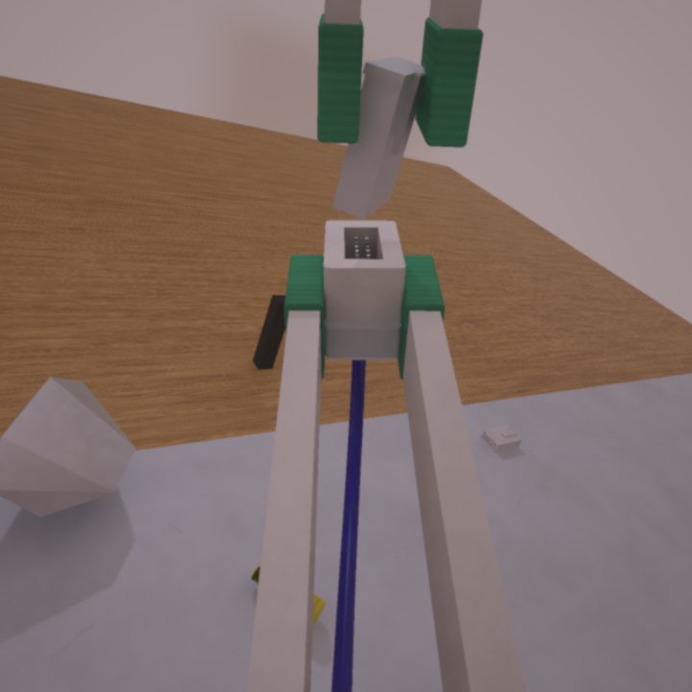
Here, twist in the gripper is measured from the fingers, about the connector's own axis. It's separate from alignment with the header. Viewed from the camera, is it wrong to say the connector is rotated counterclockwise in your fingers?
Yes
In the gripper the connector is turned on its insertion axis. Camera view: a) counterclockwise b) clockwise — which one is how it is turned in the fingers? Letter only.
b
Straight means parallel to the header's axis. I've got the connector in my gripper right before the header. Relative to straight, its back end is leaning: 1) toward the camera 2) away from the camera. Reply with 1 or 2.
1
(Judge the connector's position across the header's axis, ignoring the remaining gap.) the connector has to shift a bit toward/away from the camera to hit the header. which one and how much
toward, 3.8 mm
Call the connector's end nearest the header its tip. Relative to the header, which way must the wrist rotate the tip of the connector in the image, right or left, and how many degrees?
Right, 13 degrees
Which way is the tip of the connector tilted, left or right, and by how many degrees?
Left, 13 degrees
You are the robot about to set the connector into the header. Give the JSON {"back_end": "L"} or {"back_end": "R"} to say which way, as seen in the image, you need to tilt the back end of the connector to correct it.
{"back_end": "L"}
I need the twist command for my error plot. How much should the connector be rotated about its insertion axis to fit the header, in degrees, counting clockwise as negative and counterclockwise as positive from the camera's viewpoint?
22°
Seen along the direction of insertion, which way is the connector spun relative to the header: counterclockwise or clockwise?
It's spun clockwise.
